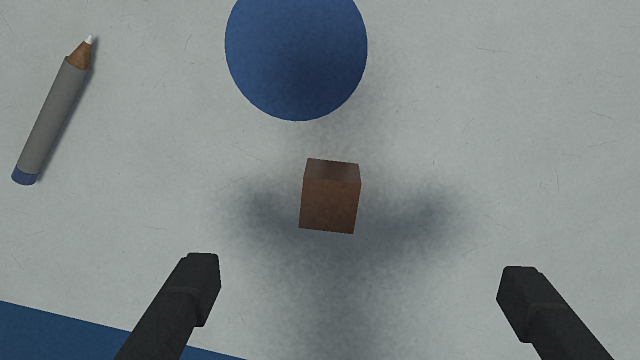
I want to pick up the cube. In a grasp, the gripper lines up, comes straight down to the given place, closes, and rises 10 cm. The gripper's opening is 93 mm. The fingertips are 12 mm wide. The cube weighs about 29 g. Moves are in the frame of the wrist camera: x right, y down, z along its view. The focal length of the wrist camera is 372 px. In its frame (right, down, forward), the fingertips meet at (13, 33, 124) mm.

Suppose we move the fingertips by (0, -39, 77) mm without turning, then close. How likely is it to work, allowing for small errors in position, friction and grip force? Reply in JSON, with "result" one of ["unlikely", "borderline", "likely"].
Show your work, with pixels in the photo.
Open fingertips: (258, 164) and (429, 170)
Their height above the table: 29 mm
Way in: clear.
The fingers overlap it by 3 mm from their tips.
They only catch its edge, so the first finger pushes it aside.
Answer: {"result": "unlikely"}
